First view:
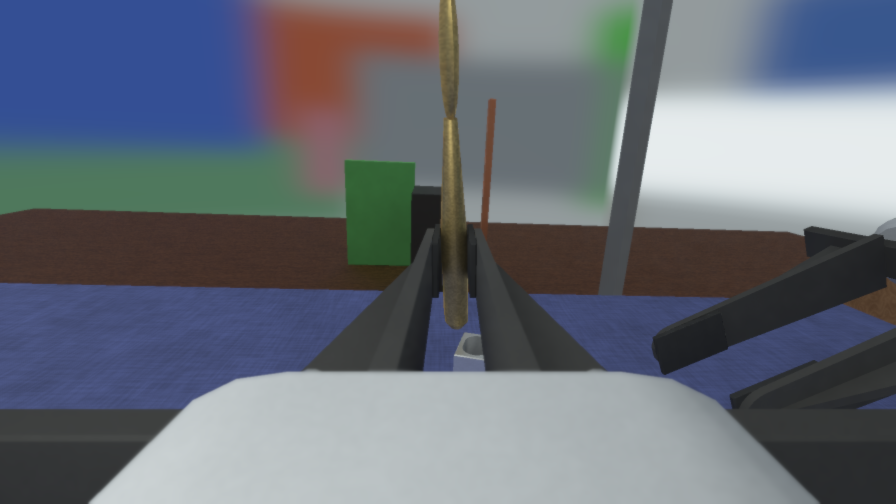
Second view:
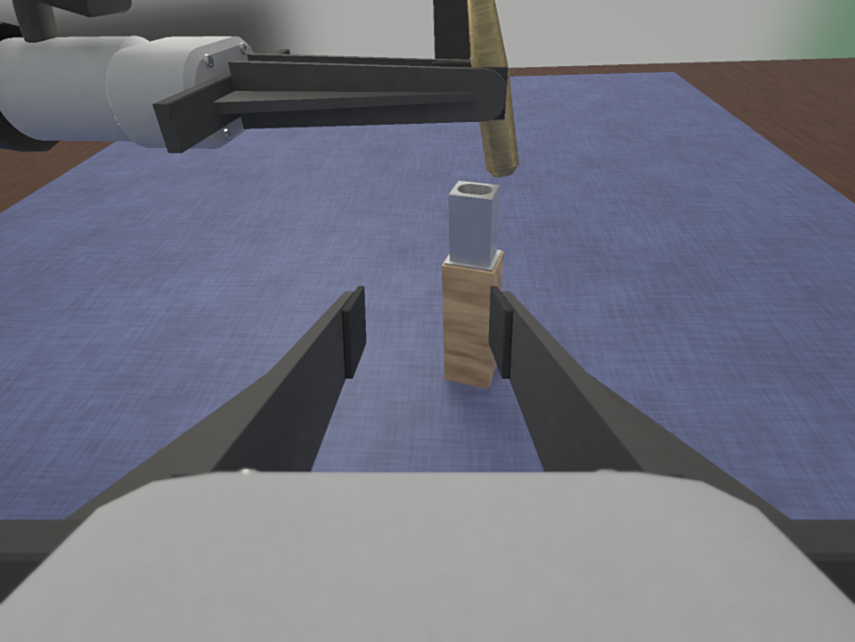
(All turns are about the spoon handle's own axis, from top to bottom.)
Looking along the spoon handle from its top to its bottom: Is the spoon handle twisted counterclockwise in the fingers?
yes
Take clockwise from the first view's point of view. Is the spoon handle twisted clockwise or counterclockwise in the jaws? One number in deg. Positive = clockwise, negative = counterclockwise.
-7
